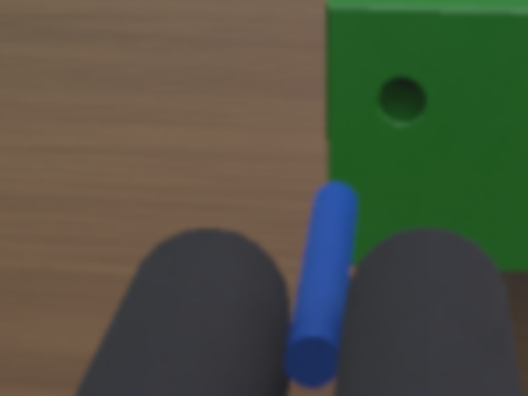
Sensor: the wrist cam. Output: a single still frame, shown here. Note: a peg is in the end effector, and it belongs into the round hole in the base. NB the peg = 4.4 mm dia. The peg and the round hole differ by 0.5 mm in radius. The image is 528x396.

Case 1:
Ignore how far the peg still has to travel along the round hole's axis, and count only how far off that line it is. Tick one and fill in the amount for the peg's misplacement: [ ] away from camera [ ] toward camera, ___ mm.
Away from camera, 6 mm

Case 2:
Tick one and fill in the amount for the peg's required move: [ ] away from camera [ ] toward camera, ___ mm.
Toward camera, 6 mm

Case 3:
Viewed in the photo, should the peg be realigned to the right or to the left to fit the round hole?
Right

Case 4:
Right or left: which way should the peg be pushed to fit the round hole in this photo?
It should be pushed to the right.

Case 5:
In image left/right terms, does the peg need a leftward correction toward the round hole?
No

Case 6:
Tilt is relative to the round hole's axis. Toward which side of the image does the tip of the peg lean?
Left
